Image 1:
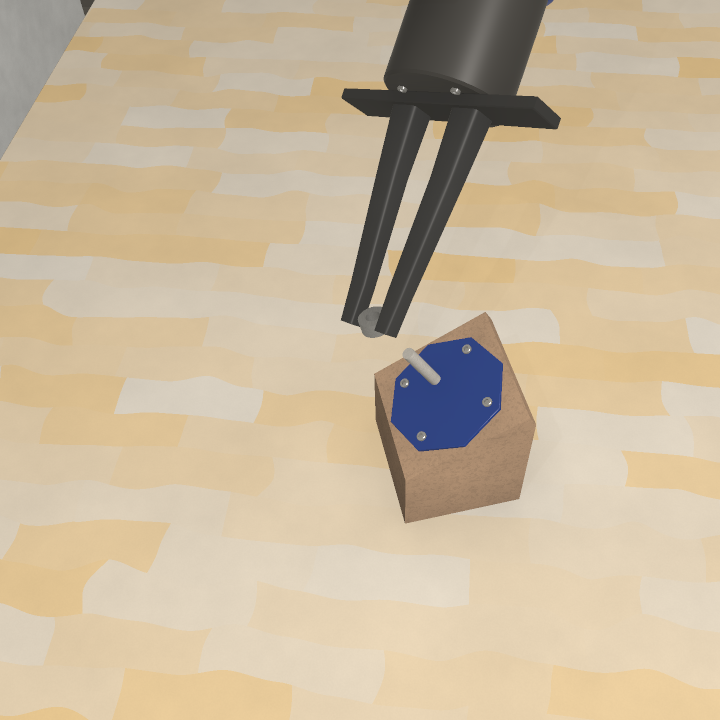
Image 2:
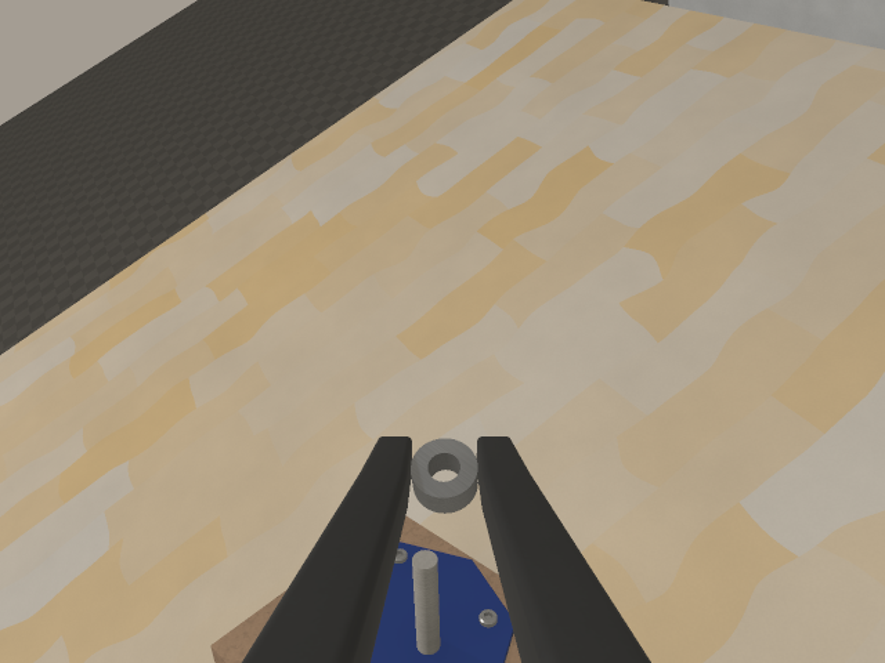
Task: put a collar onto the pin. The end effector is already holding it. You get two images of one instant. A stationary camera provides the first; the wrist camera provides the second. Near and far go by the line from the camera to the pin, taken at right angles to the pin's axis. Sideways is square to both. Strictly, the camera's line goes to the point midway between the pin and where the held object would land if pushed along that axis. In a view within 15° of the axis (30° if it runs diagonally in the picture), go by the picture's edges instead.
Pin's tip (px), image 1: (407, 353)
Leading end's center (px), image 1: (376, 328)
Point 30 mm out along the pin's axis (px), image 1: (379, 325)
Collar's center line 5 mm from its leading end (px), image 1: (374, 320)
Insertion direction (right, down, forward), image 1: [0.51, 0.45, 0.73]
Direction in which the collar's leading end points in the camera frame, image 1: [0.28, 0.73, 0.63]
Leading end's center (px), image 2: (445, 483)
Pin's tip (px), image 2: (424, 559)
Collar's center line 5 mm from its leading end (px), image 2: (444, 473)
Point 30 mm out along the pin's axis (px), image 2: (420, 464)
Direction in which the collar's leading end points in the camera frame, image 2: [0.05, 0.67, 0.74]
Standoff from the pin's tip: 24 mm
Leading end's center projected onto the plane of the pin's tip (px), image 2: (447, 559)
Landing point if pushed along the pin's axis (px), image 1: (399, 350)
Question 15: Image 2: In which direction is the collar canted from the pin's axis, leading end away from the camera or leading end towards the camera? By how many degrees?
22° away
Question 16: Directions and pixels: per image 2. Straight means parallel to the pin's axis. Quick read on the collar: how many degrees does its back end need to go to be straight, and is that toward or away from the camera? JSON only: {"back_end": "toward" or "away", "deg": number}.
{"back_end": "away", "deg": 22}
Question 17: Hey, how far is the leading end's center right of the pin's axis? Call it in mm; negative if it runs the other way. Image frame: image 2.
6
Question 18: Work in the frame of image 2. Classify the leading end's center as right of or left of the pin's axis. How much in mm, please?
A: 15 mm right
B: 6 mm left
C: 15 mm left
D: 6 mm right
D
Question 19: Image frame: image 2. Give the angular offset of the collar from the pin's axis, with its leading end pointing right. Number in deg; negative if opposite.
2
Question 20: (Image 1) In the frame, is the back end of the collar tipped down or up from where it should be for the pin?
up
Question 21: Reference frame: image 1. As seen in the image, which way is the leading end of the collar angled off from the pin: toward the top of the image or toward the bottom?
bottom
